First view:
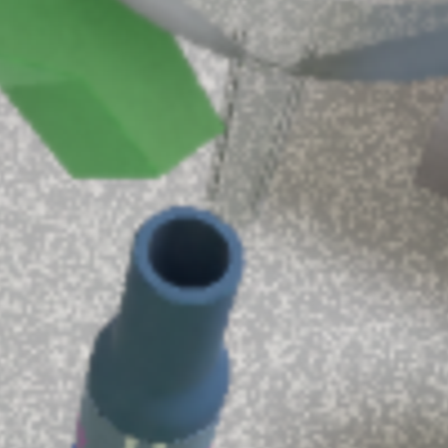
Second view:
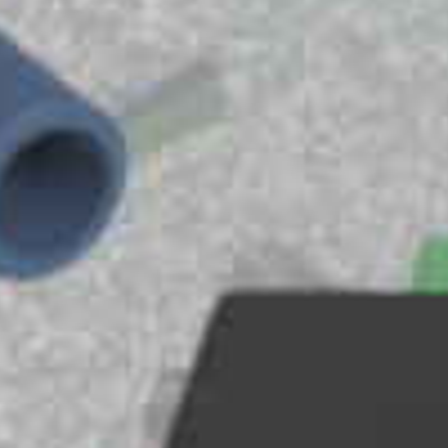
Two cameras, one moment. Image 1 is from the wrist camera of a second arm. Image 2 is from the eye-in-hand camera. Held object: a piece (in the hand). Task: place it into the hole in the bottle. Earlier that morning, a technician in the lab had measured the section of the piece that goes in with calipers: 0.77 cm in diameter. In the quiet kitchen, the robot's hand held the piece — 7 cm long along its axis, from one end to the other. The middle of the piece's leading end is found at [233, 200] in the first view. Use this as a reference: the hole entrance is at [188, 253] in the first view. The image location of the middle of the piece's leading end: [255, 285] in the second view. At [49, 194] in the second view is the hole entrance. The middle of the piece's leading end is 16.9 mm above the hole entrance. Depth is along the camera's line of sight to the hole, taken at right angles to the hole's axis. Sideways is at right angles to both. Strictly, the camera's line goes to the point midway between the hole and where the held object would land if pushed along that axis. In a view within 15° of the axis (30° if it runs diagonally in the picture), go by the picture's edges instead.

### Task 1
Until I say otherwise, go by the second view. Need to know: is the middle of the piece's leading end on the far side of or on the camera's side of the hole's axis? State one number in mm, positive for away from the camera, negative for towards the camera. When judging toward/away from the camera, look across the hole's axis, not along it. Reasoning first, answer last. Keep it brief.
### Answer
The second view: tip at [255, 285], hole at [49, 194]
The first view: tip at [233, 200], hole at [188, 253]
Let g be the gap along the axis, d the offset away from the second view's camera, and s the offset downward in the second view
s ≈ -3.6 mm
In the second view it looks 13.0 mm out along the axis: 0.68 g + 0.73 d + 0.01 s = 13.0
In the first view it looks 6.5 mm out along the axis: 0.52 g - 0.85 d + 0.12 s = 6.5
Solving: g = 16.9 mm, d = 2.2 mm
=> +2.2
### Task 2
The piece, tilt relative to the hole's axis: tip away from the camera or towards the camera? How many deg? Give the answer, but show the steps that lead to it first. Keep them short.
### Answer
Tip at [255, 285]
10 mm back along its center line: [362, 367]
If it were straight, that would be at [361, 366]
The difference has a component of 1.5 px away from the camera
At about 10.59 px/mm, that's 1.5 / 10.59 = 0.1 mm
Its back end leans asin(0.1 / 10) = 1° that way, so its tip points towards the camera
=> 1 degree towards
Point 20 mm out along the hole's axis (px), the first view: [212, 157]
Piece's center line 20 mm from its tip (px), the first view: [261, 95]
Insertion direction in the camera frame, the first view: [-0.02, 0.57, 0.82]
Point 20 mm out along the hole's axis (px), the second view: [232, 344]
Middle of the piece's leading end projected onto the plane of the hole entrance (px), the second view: [101, 165]
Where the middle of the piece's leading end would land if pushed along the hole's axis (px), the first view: [212, 279]
